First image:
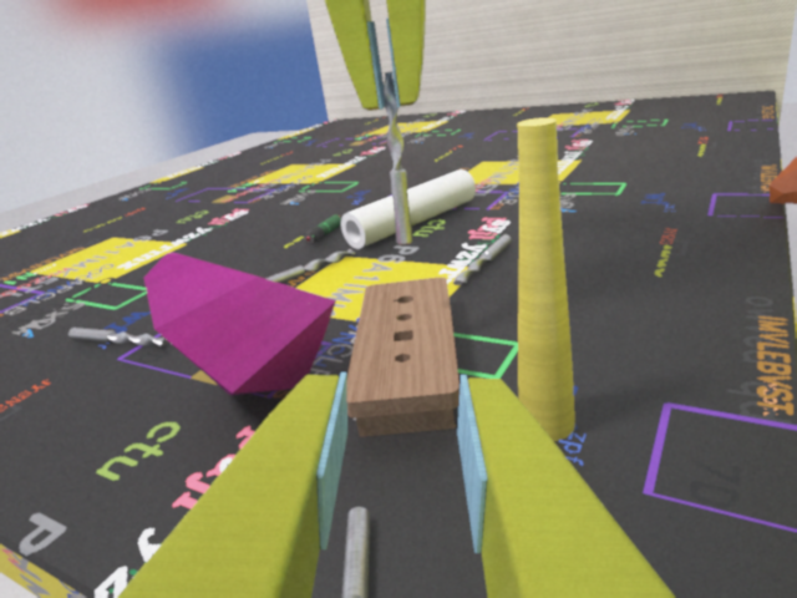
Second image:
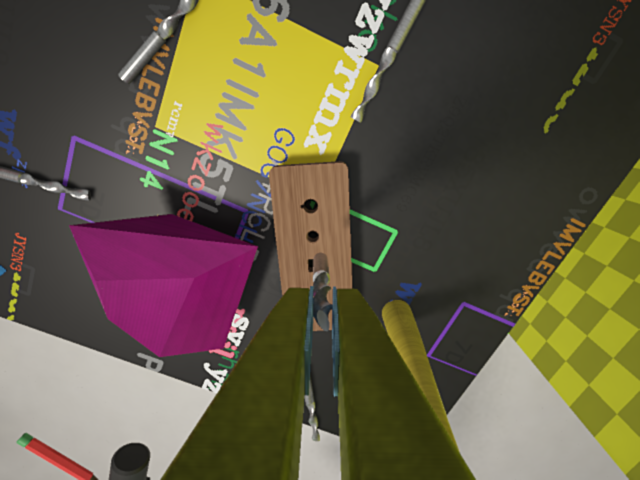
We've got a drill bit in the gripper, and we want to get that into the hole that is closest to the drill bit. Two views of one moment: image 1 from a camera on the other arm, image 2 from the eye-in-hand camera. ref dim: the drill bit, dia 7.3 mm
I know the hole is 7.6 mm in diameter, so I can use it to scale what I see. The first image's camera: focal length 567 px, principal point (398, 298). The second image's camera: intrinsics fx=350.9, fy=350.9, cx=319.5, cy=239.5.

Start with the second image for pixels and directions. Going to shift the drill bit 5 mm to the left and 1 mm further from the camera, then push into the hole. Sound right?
Not yet. Tilt the drill bit's back end 9° further from the camera, pivoting on its leading end. Then make that move, and push it straight in.
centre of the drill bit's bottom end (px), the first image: (404, 243)
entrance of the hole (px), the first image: (404, 316)
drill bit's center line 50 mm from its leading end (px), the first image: (394, 132)
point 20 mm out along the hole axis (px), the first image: (398, 279)
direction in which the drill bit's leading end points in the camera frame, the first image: [0.10, 0.95, 0.29]
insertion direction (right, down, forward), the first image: [0.14, 0.89, 0.43]
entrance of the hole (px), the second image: (312, 236)
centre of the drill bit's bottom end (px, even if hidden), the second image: (320, 259)
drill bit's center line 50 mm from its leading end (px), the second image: (322, 292)
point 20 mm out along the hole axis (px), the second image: (311, 248)
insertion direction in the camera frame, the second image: [0.02, -0.34, 0.94]
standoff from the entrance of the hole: 38 mm
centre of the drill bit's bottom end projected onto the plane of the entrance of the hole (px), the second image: (321, 235)
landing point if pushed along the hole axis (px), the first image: (415, 314)

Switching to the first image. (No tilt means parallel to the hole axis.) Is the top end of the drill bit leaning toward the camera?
No
